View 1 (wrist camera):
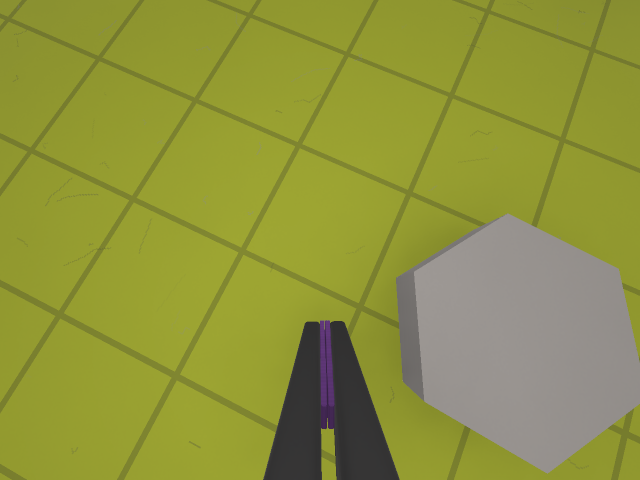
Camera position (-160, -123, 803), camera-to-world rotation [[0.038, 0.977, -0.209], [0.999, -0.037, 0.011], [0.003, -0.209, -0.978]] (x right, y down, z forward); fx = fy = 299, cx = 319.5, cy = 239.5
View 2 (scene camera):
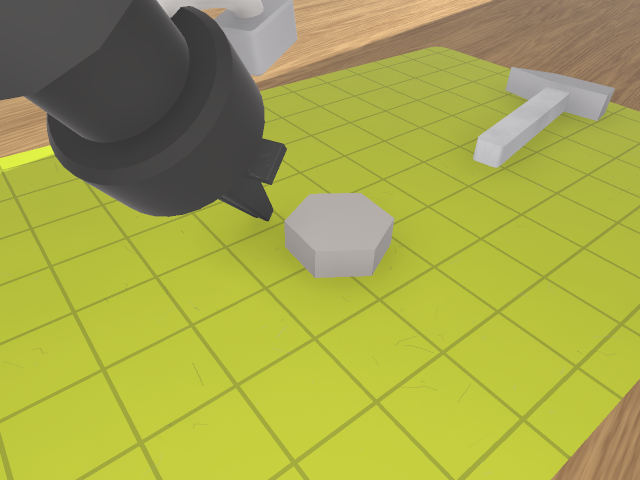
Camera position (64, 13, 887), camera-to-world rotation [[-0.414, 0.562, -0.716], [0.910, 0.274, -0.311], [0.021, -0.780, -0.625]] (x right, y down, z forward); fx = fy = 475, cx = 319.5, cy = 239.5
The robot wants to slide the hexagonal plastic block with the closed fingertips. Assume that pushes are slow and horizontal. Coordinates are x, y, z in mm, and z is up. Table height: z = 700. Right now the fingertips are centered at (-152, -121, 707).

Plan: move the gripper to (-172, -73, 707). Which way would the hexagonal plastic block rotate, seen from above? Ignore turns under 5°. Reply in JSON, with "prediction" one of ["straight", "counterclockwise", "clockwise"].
{"prediction": "clockwise"}

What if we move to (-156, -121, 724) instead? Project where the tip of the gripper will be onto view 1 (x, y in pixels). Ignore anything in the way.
(325, 319)

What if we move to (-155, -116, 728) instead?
(348, 324)
